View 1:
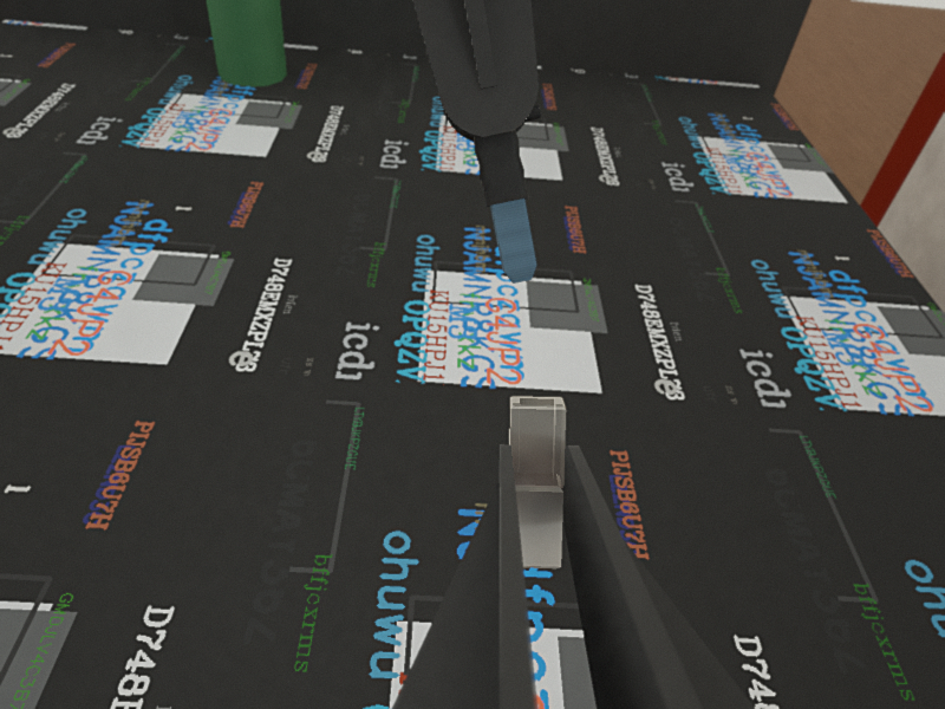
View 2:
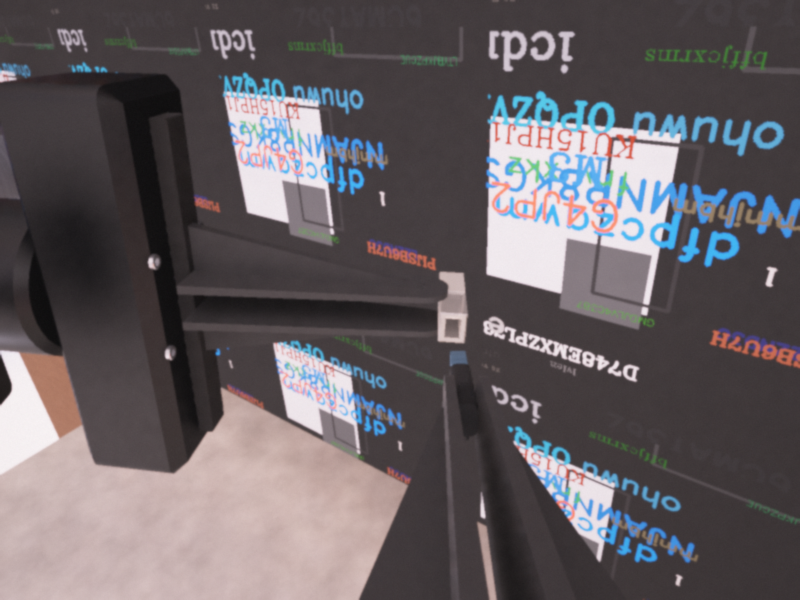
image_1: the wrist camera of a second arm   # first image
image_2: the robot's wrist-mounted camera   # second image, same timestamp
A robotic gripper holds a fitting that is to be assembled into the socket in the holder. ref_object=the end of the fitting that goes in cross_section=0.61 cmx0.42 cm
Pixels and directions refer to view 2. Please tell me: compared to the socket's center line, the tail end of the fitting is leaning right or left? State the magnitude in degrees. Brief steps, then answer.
Tip at (457, 358)
30 mm back along its center line: (463, 403)
If it were straight, that would be at (461, 426)
The difference has a component of 3.6 px right
At about 4.35 px/mm, that's 3.6 / 4.35 = 0.8 mm
Its tail end leans asin(0.8 / 30) = 2° that way, so its tip points left
Answer: Right, 2°
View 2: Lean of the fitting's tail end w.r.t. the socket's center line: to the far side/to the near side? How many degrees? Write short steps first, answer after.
If it were straight, the fitting would be seen about 32° from end-on
It's seen about 20° from end-on
Its tail end leans 32 - 20 = 12° to the near side, so its tip points to the far side
Answer: Near side, 12°
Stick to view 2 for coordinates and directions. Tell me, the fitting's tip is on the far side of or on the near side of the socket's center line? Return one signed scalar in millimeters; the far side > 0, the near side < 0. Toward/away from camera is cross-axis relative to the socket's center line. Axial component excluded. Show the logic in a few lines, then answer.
View 2: tip at (457, 358), socket at (452, 328)
View 1: tip at (521, 281), socket at (537, 401)
Let g be the gap along the axis, d the offset away from view 2's camera, and s the offset to the right in view 2
s ≈ 0.8 mm
In view 2 it looks 8.4 mm out along the axis: 0.48 g + 0.88 d = 8.4
In view 1 it looks 22.9 mm out along the axis: 0.97 g + 0.05 d + 0.24 s = 22.9
Solving: g = 23.6 mm, d = -3.3 mm
Answer: -3.3
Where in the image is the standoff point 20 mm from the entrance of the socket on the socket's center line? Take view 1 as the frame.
(539, 300)
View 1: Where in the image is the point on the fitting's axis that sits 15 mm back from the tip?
(507, 203)
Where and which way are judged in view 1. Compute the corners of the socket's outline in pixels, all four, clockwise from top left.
(519, 398), (554, 398), (556, 405), (520, 404)
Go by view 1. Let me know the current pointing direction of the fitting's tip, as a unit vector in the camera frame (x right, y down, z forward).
[0.20, 0.97, 0.17]
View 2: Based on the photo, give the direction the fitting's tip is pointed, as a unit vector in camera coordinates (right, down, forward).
[0.06, -0.25, 0.97]
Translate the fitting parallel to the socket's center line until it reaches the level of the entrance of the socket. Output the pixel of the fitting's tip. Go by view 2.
(454, 318)
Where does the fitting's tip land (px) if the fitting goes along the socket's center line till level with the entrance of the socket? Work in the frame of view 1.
(519, 400)
